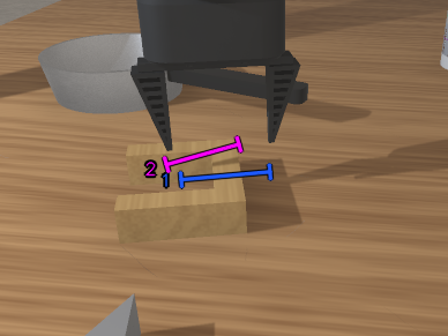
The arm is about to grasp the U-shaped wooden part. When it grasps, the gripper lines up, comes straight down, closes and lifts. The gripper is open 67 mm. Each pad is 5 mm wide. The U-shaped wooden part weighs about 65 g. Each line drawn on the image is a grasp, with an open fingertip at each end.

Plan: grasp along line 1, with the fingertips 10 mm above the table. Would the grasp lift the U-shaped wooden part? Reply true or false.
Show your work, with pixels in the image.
Open fingertips: [181, 179] and [270, 171]
Way in: clear.
The fingers overlap it by 15 mm from their tips.
Width at the pads: 19 mm
Once gripped, the pads press on it head-on.
Weight: about 65 g
Center of mass: [194, 185], 28 mm horizontally from the middle of where it's gripped
The pads can hold that.
Answer: true
